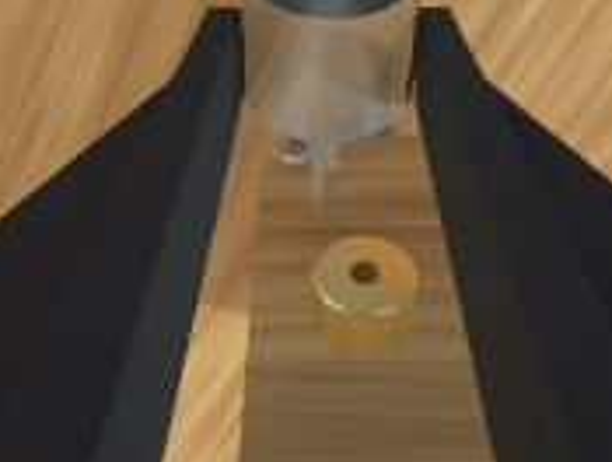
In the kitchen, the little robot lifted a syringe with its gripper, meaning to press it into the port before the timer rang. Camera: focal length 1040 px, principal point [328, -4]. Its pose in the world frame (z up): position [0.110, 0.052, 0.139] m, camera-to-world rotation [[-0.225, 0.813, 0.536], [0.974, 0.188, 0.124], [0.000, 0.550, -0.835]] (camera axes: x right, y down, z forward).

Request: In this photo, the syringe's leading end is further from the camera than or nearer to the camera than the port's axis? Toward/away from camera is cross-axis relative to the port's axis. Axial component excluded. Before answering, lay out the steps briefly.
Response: Tip at [323, 200], port at [364, 272]
Gap along the axis ≈ 0.7 mm
Pushed straight in, it lands at [323, 203]
Its miss has a component of 68.0 px further from the camera
Scale that way ≈ 5.45 px/mm
Offset = 68.0 / 5.45 = 12.5 mm
Answer: further
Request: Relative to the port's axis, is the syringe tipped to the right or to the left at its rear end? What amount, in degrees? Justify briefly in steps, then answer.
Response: Tip at [323, 200]
30 mm back along its center line: [329, 26]
If it were straight, that would be at [324, 25]
The difference has a component of 4.4 px to the right
At about 7.99 px/mm, that's 4.4 / 7.99 = 0.6 mm
Its rear end leans asin(0.6 / 30) = 1° that way, so its tip points to the left
Answer: 1° right
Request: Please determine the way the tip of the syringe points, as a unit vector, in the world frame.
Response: [0.98, 0.20, 0.00]
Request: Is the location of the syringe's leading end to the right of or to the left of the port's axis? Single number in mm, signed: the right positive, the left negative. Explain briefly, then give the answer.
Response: Tip at [323, 200], port at [364, 272]
Gap along the axis ≈ 0.7 mm
Pushed straight in, it lands at [323, 203]
Its miss has a component of 42.2 px to the left
Scale that way ≈ 7.33 px/mm
Offset = 42.2 / 7.33 = 5.8 mm
Answer: -5.8
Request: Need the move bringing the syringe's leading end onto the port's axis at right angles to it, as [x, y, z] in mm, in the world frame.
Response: [-1.2, 5.3, 12.6]
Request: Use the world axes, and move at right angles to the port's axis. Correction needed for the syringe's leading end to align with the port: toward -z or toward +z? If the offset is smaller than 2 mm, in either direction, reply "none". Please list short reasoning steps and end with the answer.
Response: Move to the right ≈ 5.8 mm, along [-0.22, 0.98, 0.03]
Move further from the camera ≈ -12.5 mm, along [-0.01, 0.03, -1.00]
z: 5.8 × 0.03 + -12.5 × -1.0 = 12.7 mm
Answer: +z
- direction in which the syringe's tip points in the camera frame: [-0.02, 0.83, 0.55]
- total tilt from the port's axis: 1°
